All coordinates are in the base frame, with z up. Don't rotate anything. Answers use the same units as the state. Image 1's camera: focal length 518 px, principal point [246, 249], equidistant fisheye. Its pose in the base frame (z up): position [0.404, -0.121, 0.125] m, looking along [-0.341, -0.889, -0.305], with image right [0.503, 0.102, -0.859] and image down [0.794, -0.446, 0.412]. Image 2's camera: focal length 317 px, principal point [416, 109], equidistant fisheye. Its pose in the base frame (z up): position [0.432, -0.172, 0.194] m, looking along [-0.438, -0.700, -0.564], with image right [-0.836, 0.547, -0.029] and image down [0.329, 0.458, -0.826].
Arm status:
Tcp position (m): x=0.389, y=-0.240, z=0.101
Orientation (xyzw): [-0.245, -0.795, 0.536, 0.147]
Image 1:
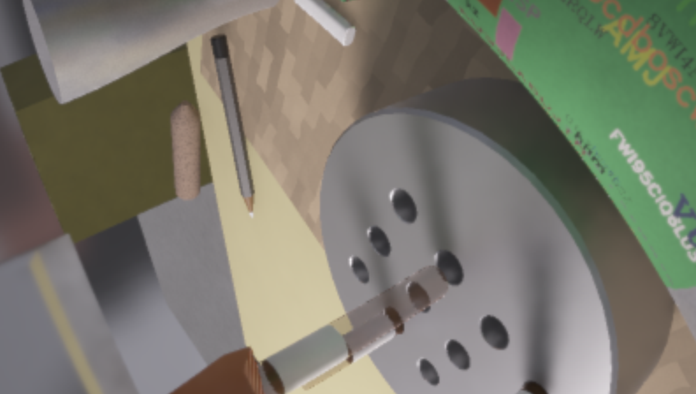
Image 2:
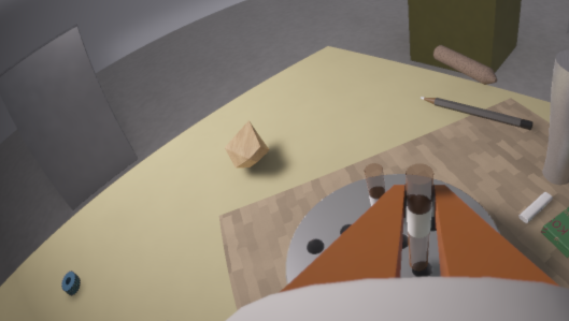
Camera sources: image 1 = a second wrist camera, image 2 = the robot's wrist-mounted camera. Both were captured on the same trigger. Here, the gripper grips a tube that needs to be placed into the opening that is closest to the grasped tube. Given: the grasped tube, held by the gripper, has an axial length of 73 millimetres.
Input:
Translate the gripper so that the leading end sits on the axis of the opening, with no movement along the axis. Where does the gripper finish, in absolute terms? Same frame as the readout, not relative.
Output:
x=0.388, y=-0.238, z=0.101
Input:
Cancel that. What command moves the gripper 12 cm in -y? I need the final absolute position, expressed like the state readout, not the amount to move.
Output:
x=0.389, y=-0.360, z=0.101
